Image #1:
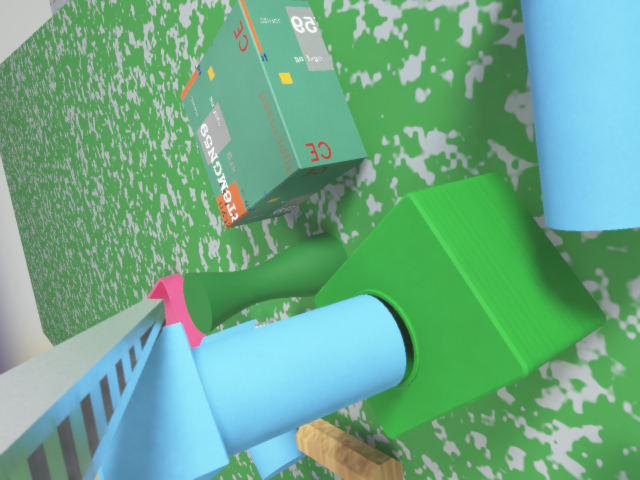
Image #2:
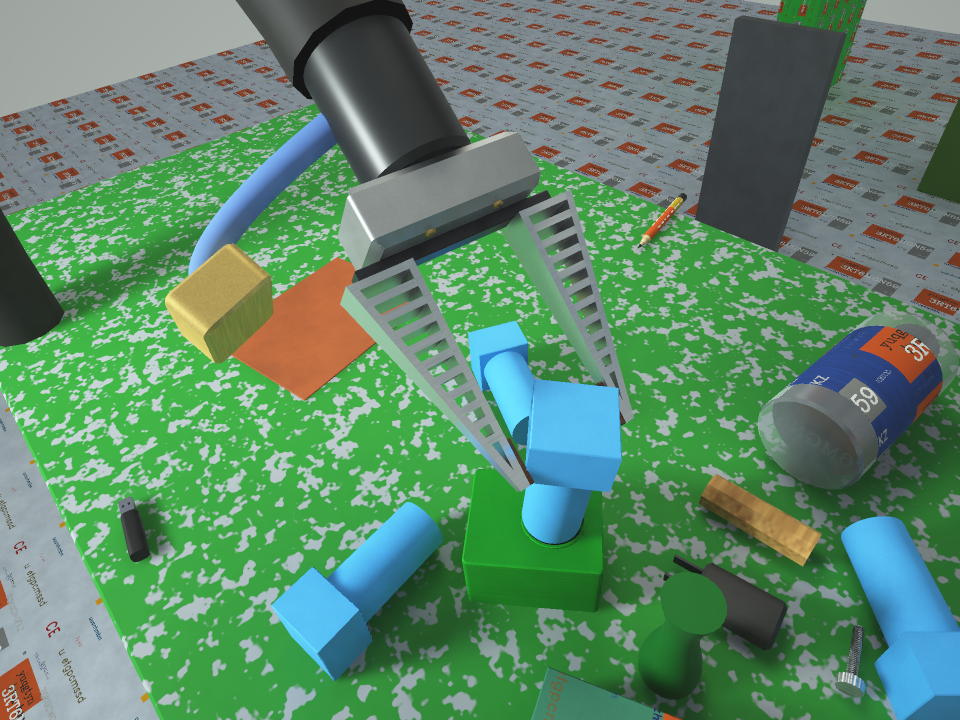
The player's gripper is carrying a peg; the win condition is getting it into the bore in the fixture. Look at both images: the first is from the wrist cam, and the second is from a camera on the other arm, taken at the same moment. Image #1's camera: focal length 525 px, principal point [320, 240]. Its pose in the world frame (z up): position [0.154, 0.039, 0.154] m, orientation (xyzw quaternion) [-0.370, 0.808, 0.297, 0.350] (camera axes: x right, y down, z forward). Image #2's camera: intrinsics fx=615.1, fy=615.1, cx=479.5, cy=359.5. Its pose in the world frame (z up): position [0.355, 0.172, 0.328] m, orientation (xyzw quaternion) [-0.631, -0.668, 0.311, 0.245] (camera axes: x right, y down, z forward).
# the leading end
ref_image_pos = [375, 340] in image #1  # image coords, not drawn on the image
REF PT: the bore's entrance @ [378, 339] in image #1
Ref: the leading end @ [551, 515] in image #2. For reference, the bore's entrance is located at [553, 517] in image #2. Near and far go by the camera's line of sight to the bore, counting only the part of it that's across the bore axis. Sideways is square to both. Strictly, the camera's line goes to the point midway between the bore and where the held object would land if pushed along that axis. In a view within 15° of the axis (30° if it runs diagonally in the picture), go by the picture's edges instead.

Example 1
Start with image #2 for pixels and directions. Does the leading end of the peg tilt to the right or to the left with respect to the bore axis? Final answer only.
left
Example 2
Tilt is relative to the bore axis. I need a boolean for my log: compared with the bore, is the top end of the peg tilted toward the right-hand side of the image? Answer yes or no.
yes
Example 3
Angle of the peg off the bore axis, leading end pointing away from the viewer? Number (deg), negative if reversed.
5
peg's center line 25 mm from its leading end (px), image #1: [308, 365]
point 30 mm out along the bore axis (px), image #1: [305, 373]
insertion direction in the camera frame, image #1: [0.79, -0.22, 0.58]
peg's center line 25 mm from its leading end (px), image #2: [557, 491]
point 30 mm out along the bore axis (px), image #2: [554, 484]
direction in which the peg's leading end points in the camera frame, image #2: [-0.03, 0.66, 0.75]
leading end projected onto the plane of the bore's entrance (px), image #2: [551, 517]
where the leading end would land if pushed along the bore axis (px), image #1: [380, 338]
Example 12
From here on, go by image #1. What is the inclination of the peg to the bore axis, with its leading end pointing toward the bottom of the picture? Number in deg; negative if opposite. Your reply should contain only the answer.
4
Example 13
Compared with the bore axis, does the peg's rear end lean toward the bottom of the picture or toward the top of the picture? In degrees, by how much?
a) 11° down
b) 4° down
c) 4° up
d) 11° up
c
